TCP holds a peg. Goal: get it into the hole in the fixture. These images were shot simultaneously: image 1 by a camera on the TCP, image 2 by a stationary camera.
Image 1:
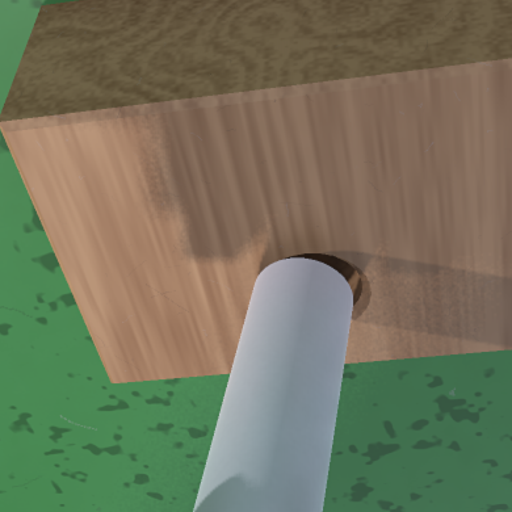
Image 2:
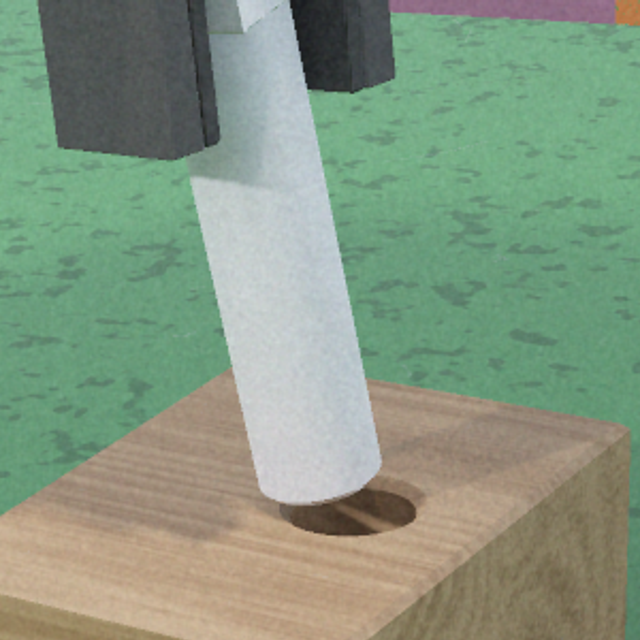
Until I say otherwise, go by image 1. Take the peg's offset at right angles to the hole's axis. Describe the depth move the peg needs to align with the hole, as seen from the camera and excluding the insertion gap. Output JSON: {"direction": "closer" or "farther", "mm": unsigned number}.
{"direction": "farther", "mm": 3.4}

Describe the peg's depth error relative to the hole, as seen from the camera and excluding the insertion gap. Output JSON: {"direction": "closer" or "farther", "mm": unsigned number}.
{"direction": "closer", "mm": 3.4}

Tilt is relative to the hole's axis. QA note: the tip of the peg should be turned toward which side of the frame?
Left

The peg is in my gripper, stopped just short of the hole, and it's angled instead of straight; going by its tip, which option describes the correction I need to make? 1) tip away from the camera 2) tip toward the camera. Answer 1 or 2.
2
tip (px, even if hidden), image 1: (304, 292)
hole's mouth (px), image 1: (313, 294)
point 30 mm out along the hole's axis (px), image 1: (315, 477)
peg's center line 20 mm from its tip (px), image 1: (281, 399)
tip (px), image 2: (321, 479)
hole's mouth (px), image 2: (353, 504)
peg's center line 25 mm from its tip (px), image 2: (278, 278)
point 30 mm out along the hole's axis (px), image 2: (347, 251)
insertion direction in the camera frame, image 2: [0.11, 0.87, 0.49]
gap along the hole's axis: 2.7 mm
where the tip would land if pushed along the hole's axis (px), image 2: (322, 501)
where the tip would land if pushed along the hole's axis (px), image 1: (304, 277)

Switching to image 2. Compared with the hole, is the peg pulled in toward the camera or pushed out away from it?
Pushed out
